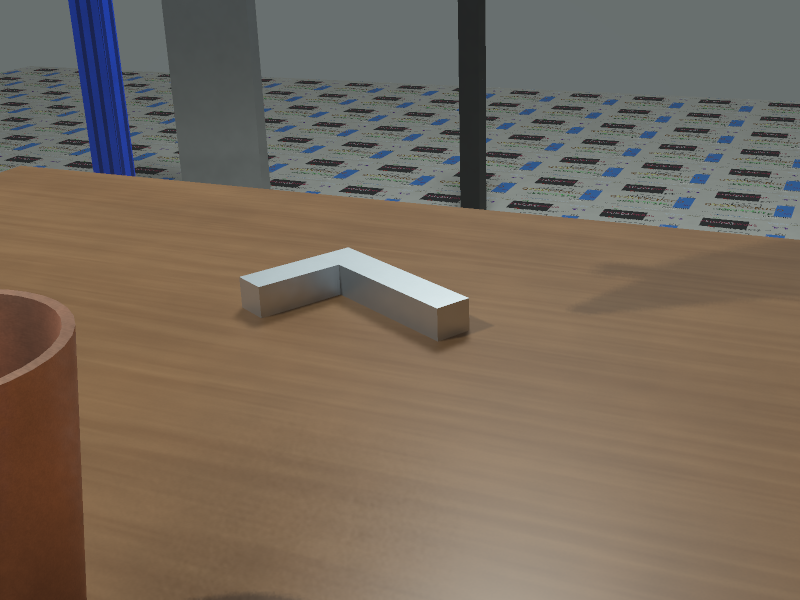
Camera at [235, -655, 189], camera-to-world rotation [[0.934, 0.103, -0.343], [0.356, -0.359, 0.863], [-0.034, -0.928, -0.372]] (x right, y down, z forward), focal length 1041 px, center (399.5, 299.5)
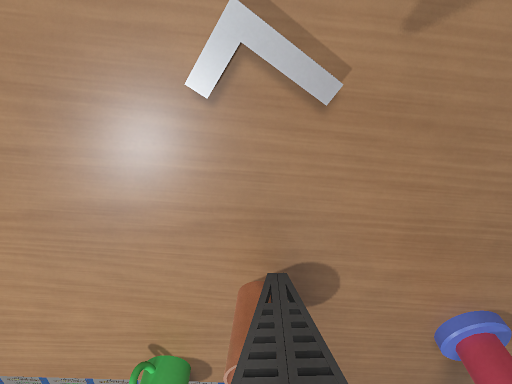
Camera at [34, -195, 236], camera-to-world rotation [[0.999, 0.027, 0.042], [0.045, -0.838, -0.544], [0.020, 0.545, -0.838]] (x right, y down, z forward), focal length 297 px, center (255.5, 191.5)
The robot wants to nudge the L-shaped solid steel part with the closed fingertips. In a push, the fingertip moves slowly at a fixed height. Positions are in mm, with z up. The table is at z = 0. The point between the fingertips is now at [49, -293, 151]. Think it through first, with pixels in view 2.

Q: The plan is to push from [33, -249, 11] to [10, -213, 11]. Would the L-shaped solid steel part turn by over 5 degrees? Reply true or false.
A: Center of mass: [259, 56]
Path: [245, 86] to [211, 29]
Looking along the push, its line passes 19 mm left of the center of mass.
Pushing on the left turns it clockwise.
Answer: true
